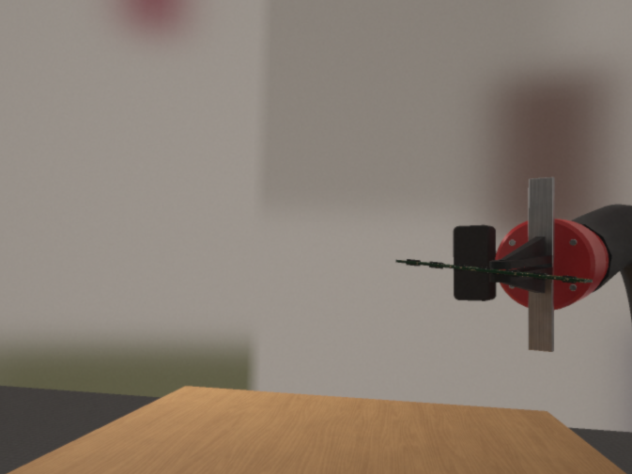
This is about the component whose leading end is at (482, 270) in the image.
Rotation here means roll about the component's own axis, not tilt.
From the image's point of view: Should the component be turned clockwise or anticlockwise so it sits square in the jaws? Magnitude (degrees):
5 deg anticlockwise
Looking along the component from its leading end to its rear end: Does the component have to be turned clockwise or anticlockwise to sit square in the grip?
Anticlockwise
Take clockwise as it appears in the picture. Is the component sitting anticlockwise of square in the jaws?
No
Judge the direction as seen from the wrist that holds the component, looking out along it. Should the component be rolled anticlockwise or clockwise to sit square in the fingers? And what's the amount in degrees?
5 deg clockwise
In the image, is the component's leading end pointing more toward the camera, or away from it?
Toward
